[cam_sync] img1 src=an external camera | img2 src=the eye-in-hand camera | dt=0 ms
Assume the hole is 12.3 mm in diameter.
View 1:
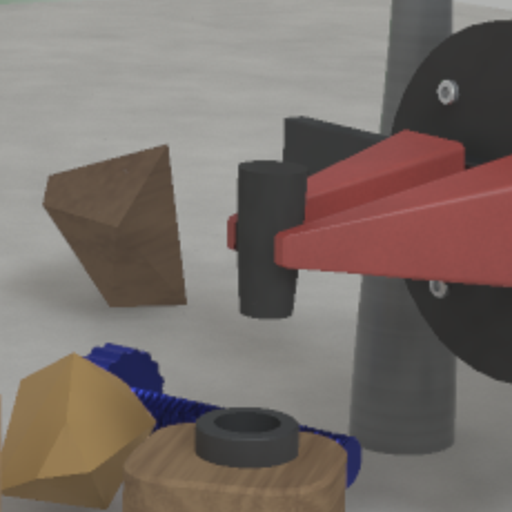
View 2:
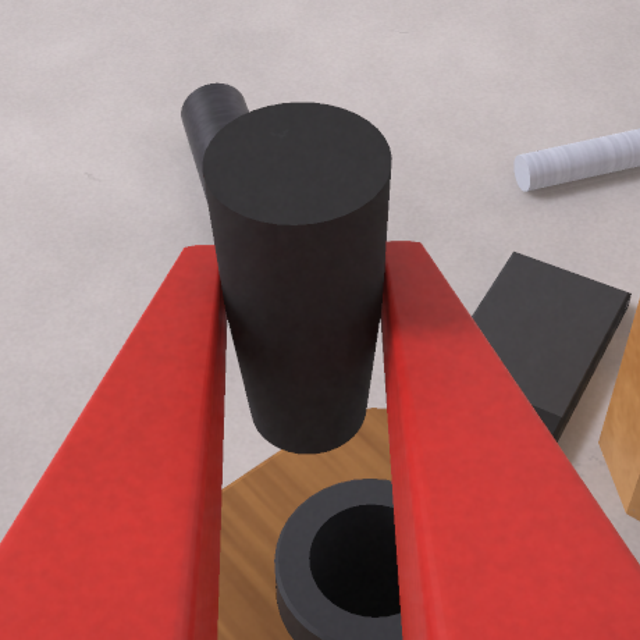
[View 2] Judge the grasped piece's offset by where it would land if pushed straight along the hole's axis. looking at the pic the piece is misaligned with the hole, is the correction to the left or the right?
to the right
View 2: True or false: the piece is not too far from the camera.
False
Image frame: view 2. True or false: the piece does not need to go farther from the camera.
True
